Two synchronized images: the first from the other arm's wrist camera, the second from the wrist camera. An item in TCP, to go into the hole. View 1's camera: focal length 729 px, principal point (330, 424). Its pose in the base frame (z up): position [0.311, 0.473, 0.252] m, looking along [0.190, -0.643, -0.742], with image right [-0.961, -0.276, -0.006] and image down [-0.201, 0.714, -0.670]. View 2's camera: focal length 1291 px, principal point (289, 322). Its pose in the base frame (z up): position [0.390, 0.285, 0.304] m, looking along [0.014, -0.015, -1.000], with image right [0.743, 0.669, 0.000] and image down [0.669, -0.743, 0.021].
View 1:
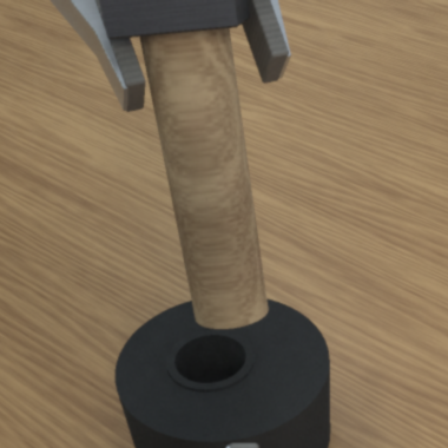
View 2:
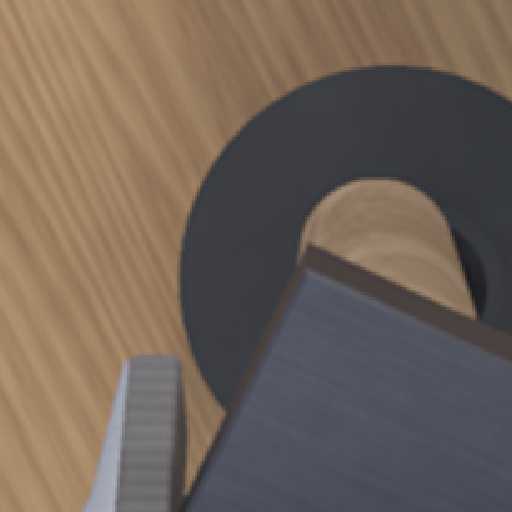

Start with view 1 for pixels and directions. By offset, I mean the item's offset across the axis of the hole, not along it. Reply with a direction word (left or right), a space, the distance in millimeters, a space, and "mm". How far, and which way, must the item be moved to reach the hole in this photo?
left 9.6 mm
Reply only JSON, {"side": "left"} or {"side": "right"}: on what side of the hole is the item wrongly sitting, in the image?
{"side": "right"}
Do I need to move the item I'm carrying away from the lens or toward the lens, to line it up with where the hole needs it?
I need to move it away from the lens.
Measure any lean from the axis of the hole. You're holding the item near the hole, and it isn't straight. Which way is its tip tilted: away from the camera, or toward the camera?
toward
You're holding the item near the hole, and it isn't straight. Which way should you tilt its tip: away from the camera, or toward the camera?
away
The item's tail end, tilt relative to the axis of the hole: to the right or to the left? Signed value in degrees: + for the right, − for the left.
-1
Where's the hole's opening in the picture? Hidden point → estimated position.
(210, 358)
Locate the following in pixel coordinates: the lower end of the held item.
(231, 313)
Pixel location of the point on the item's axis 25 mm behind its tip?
(219, 240)
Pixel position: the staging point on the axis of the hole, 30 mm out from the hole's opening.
(198, 290)
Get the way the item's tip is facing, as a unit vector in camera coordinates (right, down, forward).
[0.08, 0.84, 0.53]
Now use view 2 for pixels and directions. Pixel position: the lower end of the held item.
(376, 254)
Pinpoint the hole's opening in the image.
(415, 289)
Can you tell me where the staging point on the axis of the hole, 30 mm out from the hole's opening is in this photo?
(434, 289)
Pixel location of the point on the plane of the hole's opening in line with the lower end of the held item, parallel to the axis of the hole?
(367, 258)
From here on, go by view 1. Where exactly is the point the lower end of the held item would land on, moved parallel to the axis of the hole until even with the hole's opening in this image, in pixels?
(238, 360)
